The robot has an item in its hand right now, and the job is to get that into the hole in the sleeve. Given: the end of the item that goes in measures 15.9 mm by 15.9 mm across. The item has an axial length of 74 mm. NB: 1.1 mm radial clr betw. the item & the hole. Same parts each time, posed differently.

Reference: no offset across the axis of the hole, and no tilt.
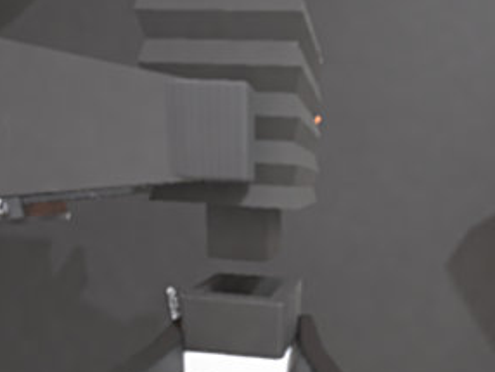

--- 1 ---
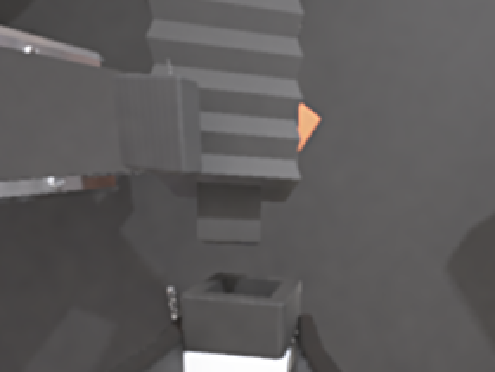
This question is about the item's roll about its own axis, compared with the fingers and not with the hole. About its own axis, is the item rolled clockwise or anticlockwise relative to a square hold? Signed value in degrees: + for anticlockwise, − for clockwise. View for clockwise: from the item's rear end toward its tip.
30
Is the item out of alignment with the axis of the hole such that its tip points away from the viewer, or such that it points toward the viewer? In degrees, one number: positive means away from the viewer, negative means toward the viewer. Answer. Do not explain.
-11
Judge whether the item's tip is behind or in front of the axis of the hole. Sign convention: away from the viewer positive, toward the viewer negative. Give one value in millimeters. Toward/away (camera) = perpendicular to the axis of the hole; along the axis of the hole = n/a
2.5
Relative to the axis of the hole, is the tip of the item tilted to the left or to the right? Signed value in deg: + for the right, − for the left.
-1

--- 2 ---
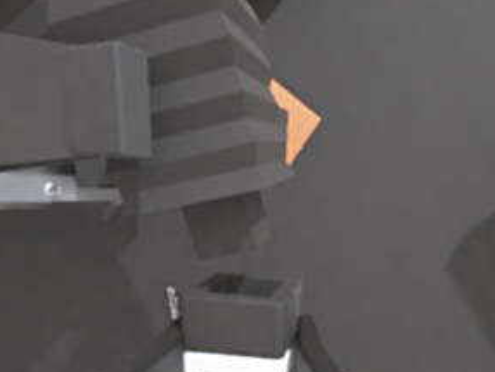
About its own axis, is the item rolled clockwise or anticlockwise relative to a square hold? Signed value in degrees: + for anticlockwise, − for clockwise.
19
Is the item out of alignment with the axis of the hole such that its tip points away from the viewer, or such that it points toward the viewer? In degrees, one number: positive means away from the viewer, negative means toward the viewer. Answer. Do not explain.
1
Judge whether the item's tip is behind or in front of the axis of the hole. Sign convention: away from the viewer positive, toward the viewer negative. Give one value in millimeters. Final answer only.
-1.1
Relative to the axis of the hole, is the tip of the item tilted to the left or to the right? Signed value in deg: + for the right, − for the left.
15

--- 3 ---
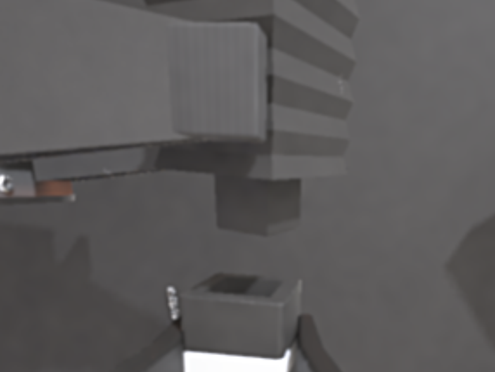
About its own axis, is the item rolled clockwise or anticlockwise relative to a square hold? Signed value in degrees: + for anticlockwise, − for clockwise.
-20
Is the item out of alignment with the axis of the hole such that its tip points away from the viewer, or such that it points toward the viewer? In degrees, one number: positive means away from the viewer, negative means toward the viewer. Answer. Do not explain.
4
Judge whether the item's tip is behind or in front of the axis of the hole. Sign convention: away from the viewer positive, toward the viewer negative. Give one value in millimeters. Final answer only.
-1.0
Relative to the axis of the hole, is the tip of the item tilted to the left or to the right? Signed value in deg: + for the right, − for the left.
1

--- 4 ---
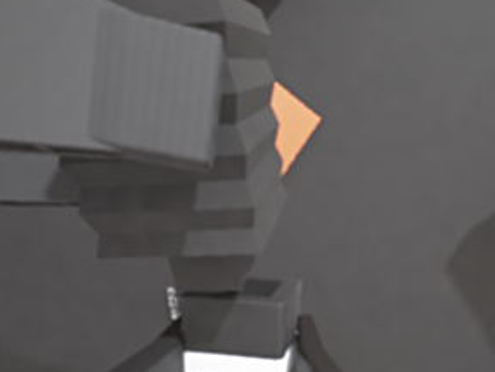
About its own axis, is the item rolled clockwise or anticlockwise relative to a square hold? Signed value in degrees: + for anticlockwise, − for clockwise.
-16
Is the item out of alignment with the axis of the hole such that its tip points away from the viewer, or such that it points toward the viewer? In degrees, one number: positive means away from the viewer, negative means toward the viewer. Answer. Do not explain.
13
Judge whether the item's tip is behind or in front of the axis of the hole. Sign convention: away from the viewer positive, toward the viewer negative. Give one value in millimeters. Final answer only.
-8.1
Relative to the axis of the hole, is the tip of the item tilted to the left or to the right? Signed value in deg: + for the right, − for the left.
9

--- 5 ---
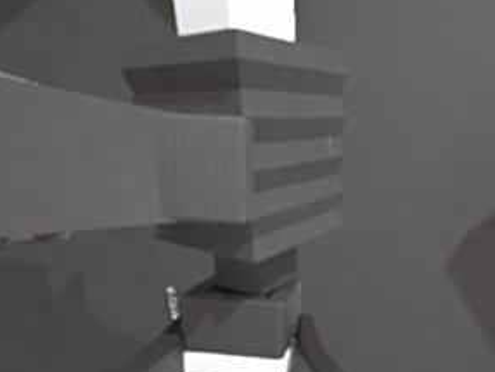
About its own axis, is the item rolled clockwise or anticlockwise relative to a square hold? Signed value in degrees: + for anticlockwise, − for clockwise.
-26
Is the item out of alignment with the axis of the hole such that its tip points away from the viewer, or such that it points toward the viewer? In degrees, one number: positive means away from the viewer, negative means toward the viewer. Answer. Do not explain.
8
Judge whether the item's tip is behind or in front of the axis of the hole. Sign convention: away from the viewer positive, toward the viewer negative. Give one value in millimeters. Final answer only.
-1.0
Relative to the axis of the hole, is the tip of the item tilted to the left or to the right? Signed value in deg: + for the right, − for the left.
4

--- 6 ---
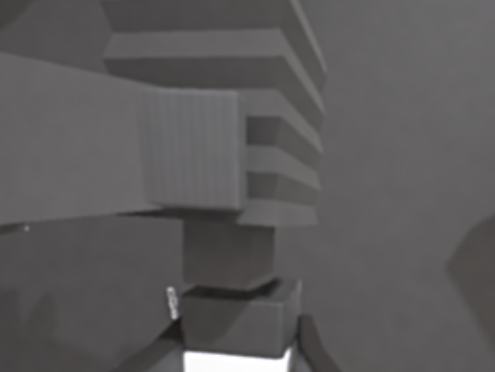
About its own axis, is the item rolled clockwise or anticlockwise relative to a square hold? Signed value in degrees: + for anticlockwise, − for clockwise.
-9
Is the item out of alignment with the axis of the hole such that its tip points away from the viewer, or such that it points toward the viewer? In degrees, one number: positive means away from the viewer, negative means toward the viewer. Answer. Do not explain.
-5
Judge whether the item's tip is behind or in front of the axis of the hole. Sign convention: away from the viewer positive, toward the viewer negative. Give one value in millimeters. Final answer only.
-15.5
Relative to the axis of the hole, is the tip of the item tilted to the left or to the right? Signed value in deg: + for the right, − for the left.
-2
